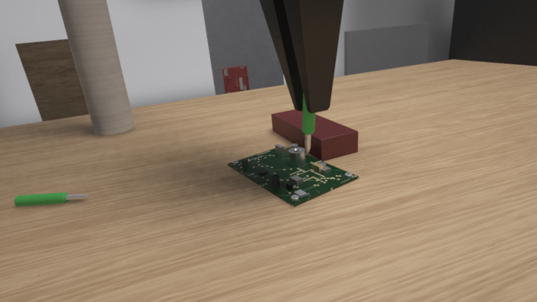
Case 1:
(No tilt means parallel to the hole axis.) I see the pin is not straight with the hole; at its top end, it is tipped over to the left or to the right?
It is tipped to the right.
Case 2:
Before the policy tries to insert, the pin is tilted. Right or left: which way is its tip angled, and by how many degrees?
Left, 4 degrees
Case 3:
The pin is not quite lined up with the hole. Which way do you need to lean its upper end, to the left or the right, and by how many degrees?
To the left, 4°
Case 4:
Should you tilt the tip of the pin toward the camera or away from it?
toward
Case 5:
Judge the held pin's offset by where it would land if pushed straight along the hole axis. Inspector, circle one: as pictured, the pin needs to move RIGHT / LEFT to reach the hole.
Left
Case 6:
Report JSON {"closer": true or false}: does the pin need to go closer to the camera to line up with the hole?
{"closer": false}
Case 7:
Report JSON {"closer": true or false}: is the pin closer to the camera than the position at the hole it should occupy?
{"closer": true}
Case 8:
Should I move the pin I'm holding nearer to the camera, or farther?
I should move it farther.
